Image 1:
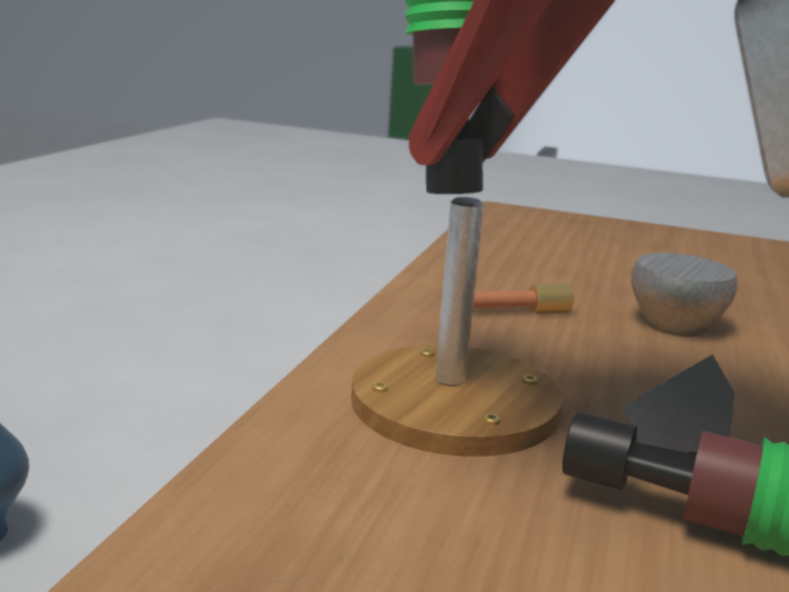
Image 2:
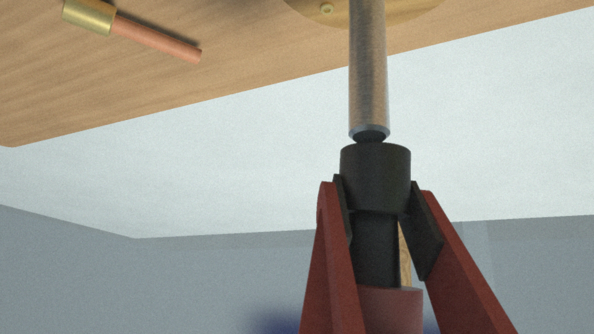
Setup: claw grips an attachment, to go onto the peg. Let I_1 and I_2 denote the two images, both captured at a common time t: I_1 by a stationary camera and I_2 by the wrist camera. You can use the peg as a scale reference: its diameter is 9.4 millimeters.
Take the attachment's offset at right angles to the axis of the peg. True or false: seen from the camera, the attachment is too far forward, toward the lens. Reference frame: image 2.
False

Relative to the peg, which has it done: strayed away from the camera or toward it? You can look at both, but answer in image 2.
away

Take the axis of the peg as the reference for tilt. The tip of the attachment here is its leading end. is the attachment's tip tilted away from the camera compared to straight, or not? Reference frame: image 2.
no

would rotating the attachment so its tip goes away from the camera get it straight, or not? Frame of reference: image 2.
yes

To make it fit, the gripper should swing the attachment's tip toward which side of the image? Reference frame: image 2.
Left

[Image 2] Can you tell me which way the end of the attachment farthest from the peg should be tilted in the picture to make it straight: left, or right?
Right

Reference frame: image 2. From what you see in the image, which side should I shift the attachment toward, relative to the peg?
The left

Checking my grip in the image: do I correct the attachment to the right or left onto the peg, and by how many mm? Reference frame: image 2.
Left, 1.2 mm
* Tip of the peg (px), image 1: [467, 199]
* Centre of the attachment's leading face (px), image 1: [454, 191]
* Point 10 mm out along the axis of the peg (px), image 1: [470, 164]
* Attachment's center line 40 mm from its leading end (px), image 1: [452, 42]
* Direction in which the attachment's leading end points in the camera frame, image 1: [0.03, 0.98, 0.22]
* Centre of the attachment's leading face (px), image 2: [374, 151]
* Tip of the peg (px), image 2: [369, 137]
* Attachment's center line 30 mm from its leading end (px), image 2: [370, 286]
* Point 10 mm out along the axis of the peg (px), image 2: [370, 179]
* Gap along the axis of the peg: 1.9 mm
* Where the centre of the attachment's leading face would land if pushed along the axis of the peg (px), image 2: [374, 144]
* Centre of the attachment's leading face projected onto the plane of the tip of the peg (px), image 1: [453, 198]

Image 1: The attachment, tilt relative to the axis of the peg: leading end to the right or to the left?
Right

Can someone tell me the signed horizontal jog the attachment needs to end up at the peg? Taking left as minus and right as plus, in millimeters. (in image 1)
+3.8 mm

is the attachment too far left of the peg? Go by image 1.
yes
